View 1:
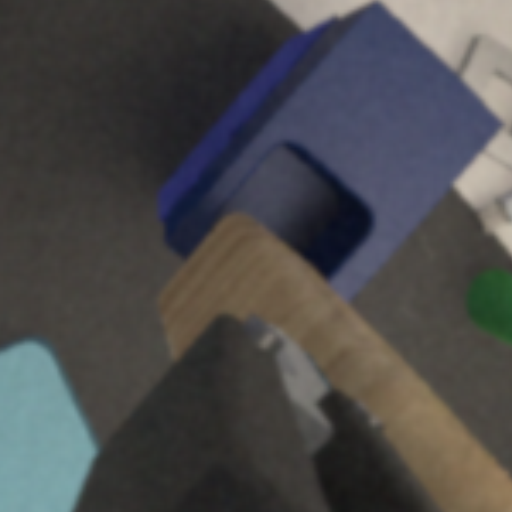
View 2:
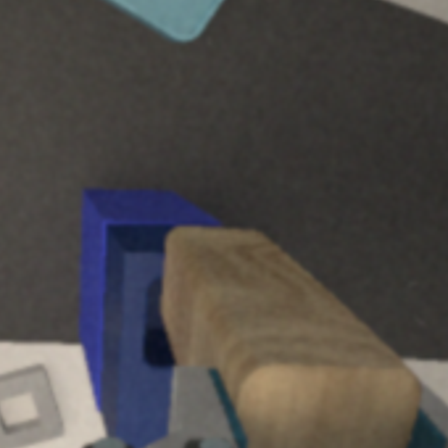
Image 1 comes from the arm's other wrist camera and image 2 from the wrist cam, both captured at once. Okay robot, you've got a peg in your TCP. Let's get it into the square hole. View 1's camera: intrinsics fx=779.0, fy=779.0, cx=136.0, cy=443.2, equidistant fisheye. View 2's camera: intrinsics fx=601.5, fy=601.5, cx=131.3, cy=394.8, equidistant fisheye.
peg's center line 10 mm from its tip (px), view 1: (249,305)
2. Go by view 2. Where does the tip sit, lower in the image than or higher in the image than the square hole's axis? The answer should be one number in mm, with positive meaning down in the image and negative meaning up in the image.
-23.1
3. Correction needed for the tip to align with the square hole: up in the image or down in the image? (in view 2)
down
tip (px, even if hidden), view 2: (214,277)
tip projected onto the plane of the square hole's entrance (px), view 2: (202,265)
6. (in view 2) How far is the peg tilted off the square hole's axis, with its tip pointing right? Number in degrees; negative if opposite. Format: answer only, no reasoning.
+6
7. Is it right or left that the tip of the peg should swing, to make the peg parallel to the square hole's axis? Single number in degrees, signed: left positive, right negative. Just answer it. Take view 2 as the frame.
+6
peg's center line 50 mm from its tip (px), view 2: (247,330)
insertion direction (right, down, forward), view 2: [-0.16, -0.46, 0.87]
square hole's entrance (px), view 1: (293,225)
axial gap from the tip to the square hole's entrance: 15.2 mm
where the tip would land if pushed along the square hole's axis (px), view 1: (236,282)
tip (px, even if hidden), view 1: (242,294)
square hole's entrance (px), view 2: (193,324)
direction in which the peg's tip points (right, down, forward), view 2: [-0.06, -0.46, 0.88]
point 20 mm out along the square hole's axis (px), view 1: (305,236)
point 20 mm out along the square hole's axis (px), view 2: (207,344)
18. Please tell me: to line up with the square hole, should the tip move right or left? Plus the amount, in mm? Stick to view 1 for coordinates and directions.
right, 15.6 mm
